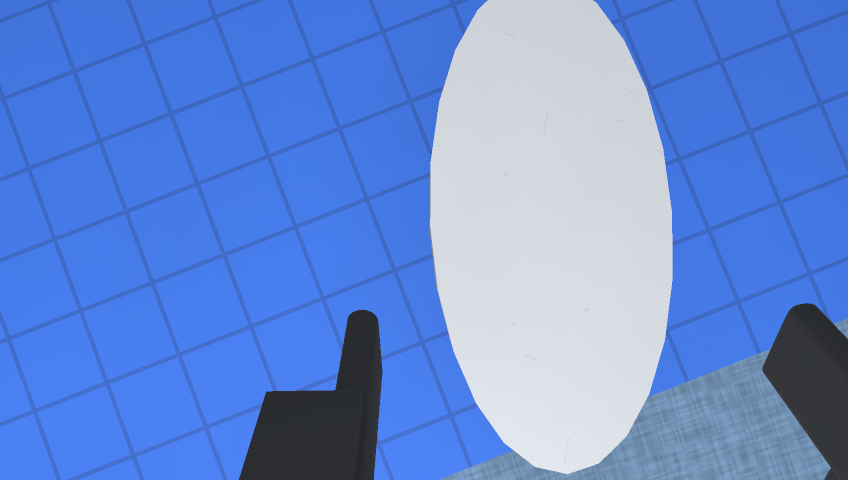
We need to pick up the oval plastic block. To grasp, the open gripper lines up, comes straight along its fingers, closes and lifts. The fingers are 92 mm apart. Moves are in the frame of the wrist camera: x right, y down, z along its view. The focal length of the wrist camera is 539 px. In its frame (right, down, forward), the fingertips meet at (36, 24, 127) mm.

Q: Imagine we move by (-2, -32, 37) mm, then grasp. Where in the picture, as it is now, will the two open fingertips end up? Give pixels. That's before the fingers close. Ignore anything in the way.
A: (384, 214) and (685, 210)

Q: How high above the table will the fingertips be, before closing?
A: 14 mm

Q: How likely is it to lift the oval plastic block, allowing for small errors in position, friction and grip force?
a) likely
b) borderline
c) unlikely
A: a
